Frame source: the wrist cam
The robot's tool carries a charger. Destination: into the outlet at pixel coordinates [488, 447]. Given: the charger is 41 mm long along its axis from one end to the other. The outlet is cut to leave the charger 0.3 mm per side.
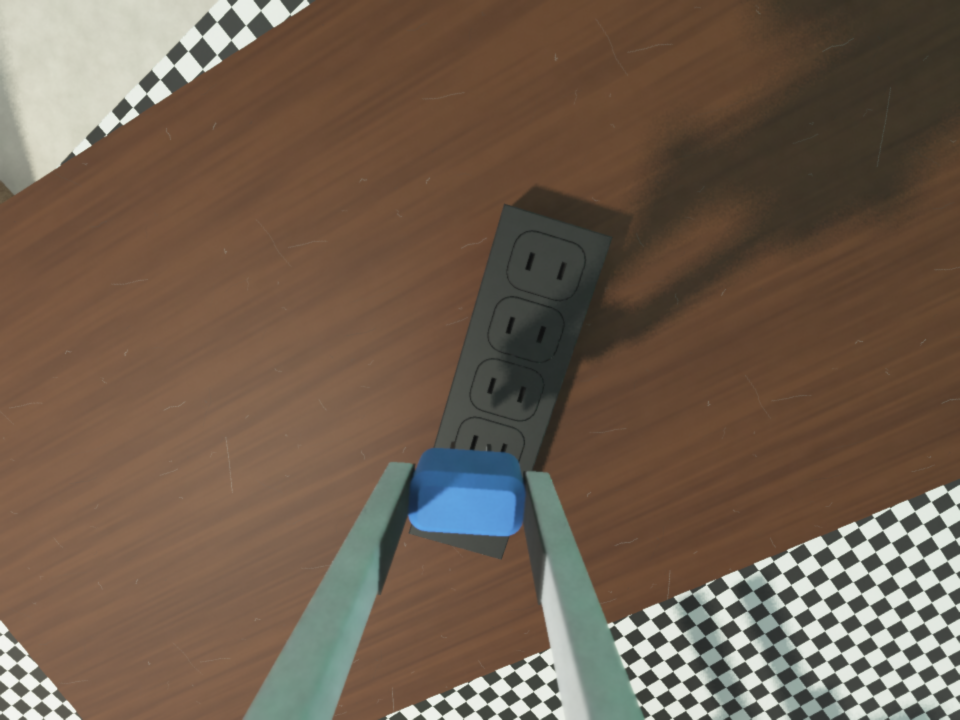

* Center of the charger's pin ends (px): (470, 450)
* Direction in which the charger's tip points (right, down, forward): [-0.01, -0.14, 0.99]
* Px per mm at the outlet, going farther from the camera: 2.2
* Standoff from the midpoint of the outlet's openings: 23.0 mm

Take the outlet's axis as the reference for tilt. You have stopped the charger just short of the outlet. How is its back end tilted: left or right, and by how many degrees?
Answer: Right, 2°

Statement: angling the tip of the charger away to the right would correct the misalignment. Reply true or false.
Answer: true

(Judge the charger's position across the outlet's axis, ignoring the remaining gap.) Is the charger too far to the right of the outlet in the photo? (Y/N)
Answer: N

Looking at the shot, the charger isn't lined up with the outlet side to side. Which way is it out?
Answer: Left

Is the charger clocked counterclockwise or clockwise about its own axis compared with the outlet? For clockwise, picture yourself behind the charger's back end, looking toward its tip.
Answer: Counterclockwise

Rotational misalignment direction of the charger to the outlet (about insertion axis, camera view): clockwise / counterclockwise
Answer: counterclockwise

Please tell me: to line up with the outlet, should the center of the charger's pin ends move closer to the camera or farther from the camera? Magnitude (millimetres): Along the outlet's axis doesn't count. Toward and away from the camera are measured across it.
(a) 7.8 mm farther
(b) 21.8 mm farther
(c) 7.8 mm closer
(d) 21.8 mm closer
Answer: a

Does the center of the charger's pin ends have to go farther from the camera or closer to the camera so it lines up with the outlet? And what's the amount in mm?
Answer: 7.8 mm farther

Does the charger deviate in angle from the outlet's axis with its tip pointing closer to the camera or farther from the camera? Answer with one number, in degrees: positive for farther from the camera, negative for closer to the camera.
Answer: 3

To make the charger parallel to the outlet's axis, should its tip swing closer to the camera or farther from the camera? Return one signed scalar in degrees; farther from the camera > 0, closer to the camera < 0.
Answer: -3
